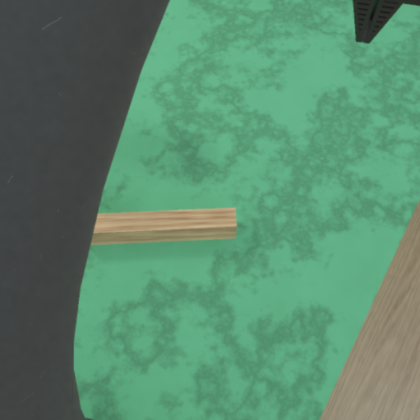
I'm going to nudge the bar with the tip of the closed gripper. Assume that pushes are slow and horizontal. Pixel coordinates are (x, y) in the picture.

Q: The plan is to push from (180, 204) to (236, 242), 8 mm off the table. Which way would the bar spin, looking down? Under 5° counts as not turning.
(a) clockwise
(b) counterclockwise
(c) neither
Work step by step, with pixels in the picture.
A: In the picture, it goes mostly right.
The center of mass is at (160, 226).
The push's line passes above the center of mass.
Pushing right, above the center of mass, turns it clockwise.
Answer: a
